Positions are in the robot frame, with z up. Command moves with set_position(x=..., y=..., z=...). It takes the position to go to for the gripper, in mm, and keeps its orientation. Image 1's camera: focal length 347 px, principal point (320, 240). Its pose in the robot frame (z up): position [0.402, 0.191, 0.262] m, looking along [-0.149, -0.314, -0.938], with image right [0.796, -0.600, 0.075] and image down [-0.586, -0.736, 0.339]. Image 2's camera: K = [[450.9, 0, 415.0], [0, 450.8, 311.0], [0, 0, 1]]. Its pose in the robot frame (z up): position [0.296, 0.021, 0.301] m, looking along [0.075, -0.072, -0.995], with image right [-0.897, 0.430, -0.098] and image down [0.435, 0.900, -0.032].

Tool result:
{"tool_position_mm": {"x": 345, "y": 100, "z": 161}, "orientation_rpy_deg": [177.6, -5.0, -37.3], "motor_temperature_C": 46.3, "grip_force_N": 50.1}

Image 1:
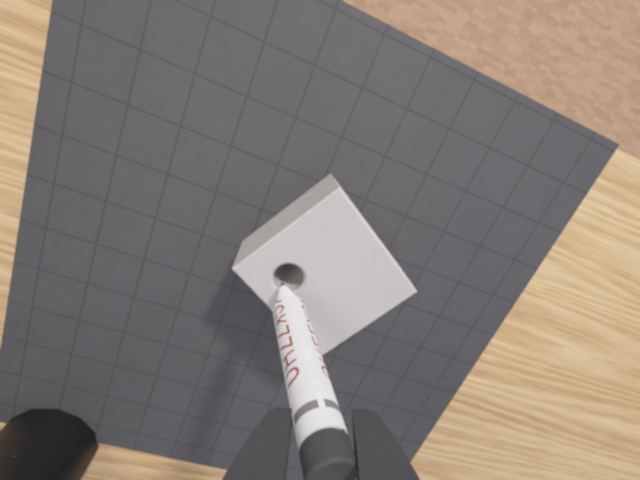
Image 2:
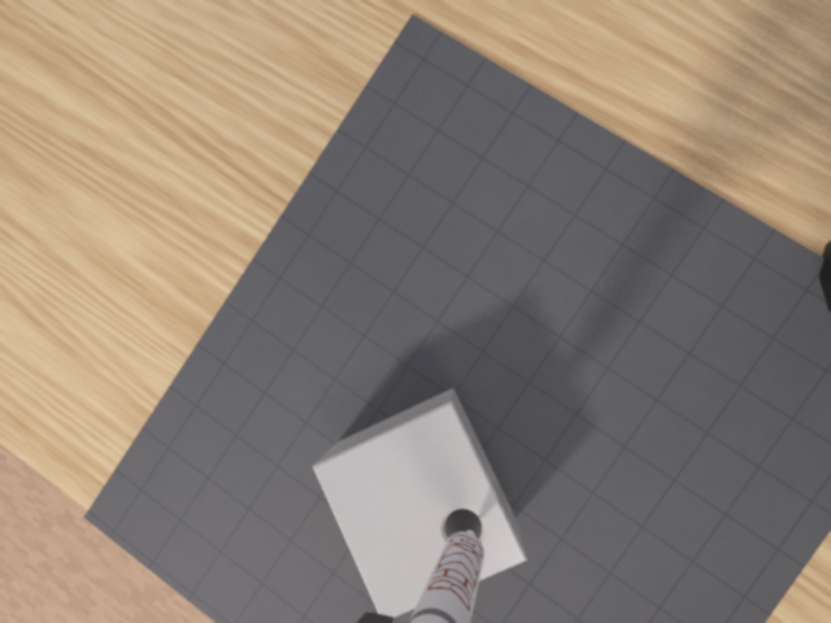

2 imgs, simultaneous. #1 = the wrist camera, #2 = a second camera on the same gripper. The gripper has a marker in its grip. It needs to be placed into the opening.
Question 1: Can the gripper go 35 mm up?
set_position(x=345, y=100, z=196)

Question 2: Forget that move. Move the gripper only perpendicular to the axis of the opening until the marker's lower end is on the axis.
set_position(x=349, y=99, z=161)
